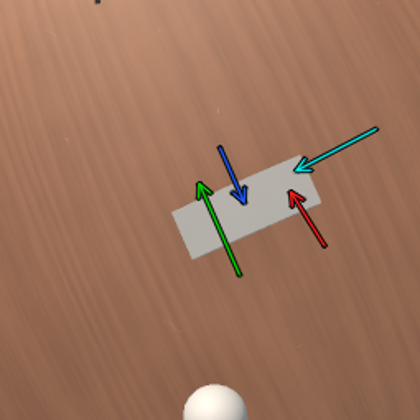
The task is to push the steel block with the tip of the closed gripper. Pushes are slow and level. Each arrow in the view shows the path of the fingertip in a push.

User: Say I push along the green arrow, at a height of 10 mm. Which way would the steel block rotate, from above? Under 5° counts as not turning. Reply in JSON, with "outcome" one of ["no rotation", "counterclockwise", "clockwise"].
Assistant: {"outcome": "clockwise"}
